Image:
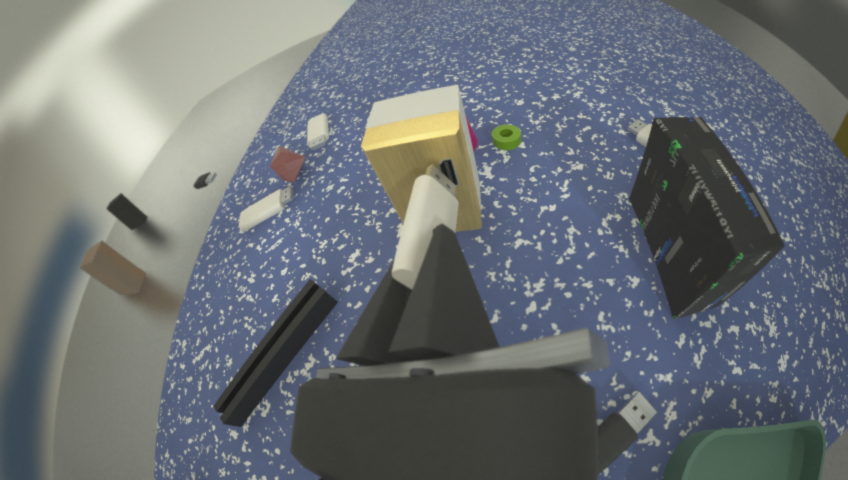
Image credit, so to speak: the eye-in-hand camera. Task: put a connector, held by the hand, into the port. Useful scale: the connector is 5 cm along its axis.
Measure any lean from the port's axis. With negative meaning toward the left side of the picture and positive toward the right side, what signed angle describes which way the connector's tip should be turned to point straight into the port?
-5°
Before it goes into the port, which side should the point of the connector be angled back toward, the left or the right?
It should be angled back toward the left.
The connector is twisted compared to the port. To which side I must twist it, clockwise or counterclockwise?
Clockwise
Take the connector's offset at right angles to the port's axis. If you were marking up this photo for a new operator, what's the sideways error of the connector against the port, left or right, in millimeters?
Left, 3.4 mm
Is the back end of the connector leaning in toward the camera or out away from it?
toward
